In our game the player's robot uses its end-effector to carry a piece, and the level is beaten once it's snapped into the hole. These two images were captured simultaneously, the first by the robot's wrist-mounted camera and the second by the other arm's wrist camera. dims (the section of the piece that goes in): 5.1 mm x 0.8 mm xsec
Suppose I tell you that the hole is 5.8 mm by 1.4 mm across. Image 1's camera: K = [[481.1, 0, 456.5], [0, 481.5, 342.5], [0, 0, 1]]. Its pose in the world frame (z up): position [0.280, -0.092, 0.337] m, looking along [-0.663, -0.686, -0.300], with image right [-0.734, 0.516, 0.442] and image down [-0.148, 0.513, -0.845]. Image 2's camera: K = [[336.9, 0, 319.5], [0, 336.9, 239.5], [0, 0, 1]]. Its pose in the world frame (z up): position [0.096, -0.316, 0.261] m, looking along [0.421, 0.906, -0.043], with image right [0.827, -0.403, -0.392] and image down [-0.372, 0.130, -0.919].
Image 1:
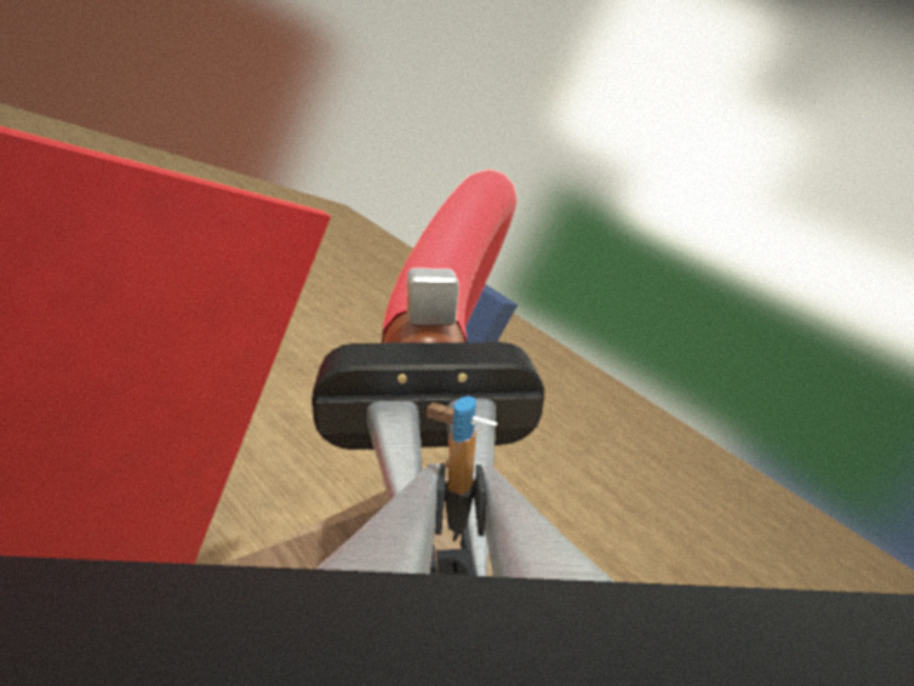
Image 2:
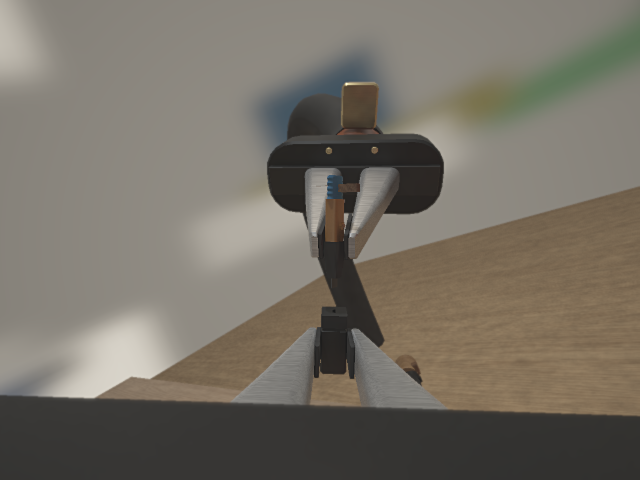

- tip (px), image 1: [456, 537]
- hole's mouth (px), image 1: [455, 567]
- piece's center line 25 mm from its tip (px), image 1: [460, 477]
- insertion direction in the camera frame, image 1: [-0.04, 0.93, 0.38]
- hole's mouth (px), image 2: [334, 311]
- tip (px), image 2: [333, 287]
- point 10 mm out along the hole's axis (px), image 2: [334, 290]
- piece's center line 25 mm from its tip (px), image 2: [334, 234]
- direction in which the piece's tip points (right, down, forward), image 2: [-0.01, 1.00, 0.07]
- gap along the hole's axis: 11.9 mm
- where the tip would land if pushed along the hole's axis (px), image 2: [333, 312]
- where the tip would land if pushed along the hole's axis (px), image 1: [455, 563]
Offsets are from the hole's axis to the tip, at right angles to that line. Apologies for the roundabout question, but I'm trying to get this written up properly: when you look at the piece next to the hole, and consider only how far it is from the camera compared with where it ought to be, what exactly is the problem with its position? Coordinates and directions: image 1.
It's too far from the camera
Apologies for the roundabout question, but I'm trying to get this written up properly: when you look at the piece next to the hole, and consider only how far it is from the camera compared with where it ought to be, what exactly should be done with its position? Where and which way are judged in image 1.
Move it closer to the camera
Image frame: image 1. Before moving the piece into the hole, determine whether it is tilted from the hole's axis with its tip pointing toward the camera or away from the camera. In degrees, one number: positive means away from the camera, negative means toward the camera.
-1
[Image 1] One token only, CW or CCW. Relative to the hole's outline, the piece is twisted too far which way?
CW
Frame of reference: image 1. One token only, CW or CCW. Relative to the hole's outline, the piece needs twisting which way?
CCW
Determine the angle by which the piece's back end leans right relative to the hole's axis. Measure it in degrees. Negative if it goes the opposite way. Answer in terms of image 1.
0
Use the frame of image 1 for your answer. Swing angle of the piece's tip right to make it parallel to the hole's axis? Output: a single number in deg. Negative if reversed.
0
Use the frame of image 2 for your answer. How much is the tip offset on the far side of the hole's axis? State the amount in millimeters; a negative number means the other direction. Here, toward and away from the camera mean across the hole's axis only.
-1.6
